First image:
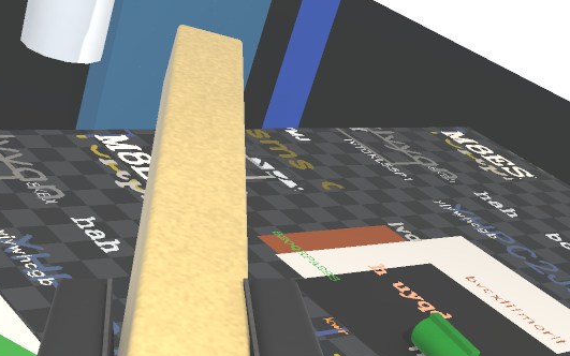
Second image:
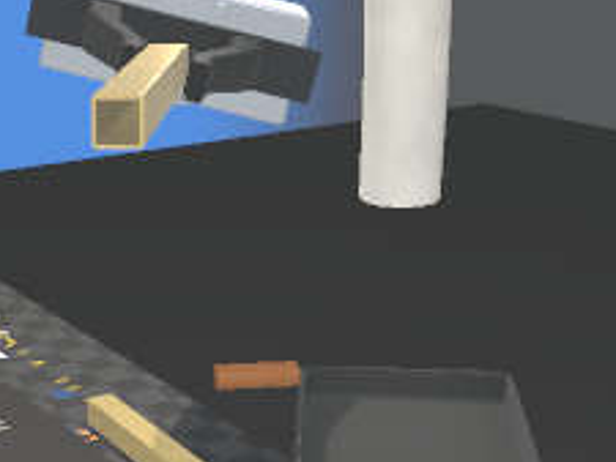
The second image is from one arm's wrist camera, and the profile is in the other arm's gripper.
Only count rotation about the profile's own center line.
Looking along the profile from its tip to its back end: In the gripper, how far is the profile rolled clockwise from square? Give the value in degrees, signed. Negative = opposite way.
-14.0
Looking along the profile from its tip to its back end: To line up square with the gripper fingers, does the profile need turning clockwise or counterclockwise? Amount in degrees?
clockwise, 14.0 deg
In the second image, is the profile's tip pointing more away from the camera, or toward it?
toward
